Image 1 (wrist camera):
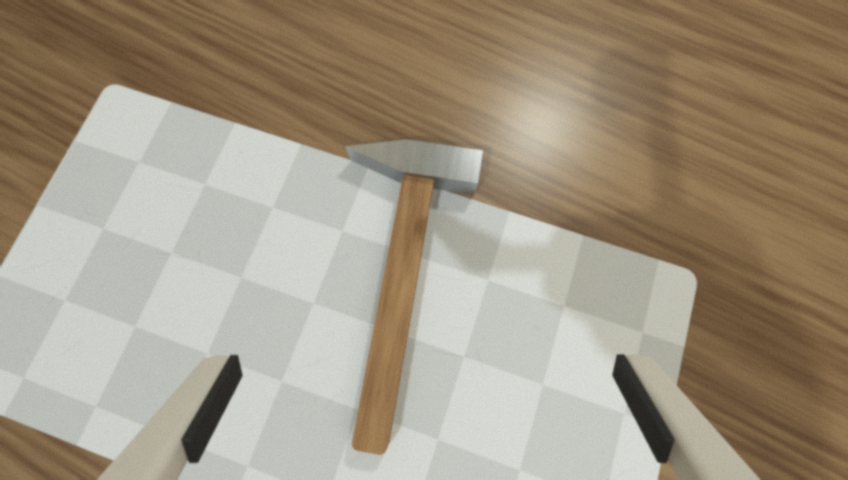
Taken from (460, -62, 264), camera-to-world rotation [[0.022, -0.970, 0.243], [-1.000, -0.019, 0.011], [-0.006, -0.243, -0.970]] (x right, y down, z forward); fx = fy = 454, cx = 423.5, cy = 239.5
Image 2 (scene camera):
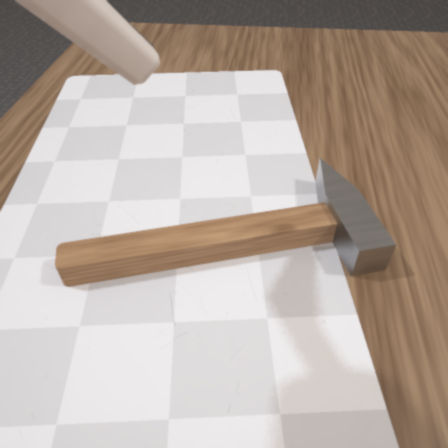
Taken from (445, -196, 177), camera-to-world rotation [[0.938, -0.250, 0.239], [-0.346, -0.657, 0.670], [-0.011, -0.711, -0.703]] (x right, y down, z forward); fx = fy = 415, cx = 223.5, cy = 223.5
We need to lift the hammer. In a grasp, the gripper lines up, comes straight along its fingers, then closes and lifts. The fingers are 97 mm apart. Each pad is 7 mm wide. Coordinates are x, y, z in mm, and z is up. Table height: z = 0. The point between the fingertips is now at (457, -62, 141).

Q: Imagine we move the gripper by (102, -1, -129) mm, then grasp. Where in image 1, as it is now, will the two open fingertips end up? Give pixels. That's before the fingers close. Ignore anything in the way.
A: (350, 180) and (514, 179)

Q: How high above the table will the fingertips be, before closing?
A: 12 mm

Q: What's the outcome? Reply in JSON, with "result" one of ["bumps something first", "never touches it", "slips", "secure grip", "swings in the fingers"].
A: {"result": "secure grip"}

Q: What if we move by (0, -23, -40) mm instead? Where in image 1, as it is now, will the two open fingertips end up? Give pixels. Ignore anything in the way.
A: (354, 363) and (635, 363)

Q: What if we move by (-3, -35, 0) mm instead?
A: (376, 378) and (752, 378)

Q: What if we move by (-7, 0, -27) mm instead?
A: (272, 386) and (581, 386)

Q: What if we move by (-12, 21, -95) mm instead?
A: (275, 386) and (486, 385)

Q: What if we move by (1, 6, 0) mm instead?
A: (219, 360) and (590, 359)

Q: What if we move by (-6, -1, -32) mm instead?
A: (282, 380) and (580, 380)

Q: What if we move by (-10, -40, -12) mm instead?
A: (396, 404) and (741, 404)

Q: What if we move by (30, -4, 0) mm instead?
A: (269, 252) and (620, 251)
